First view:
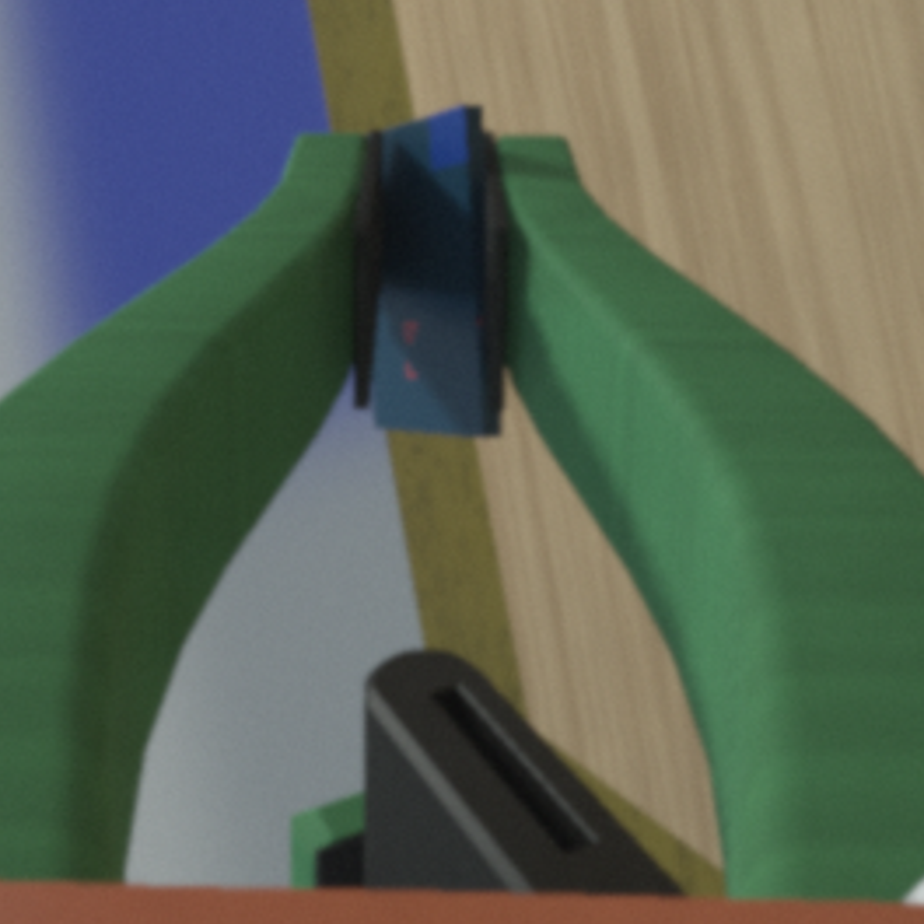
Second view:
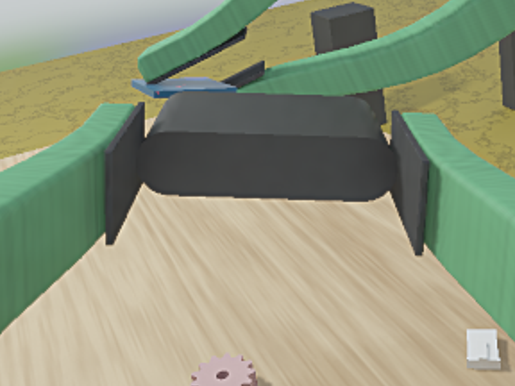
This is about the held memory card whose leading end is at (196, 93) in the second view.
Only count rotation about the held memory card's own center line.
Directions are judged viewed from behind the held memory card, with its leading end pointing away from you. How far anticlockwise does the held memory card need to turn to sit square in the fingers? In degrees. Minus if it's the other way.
-28
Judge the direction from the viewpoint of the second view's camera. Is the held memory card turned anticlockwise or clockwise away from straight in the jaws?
Clockwise
